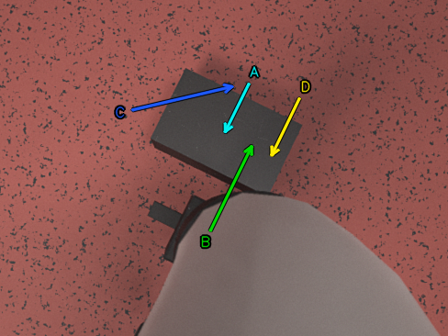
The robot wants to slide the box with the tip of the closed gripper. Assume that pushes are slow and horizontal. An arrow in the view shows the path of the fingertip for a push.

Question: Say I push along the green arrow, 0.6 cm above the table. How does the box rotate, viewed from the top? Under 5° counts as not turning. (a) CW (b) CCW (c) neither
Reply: b
